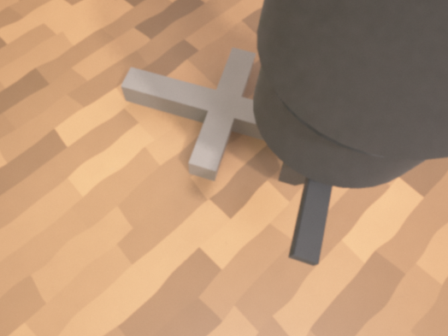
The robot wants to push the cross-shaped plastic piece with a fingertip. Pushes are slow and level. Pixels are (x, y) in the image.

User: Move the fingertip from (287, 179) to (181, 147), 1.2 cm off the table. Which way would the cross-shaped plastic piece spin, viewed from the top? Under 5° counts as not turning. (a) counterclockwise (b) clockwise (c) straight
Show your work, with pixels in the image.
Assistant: In the image, it goes mostly left.
The center of mass is at (223, 110).
The push's line passes below the center of mass.
Pushing left, below the center of mass, turns it clockwise.
Answer: b
